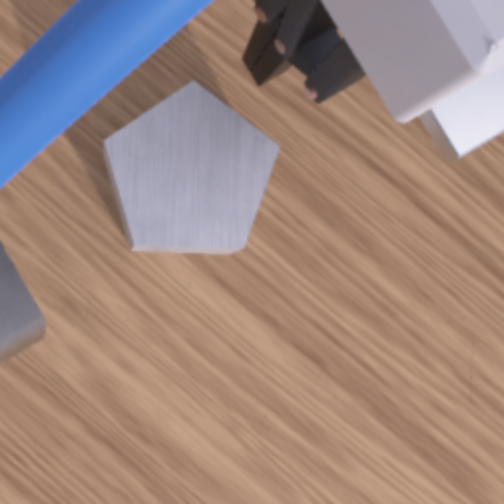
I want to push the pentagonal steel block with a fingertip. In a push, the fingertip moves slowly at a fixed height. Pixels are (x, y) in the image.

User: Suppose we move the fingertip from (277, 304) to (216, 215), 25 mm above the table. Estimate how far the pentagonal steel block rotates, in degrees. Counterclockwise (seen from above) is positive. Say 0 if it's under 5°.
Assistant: 0
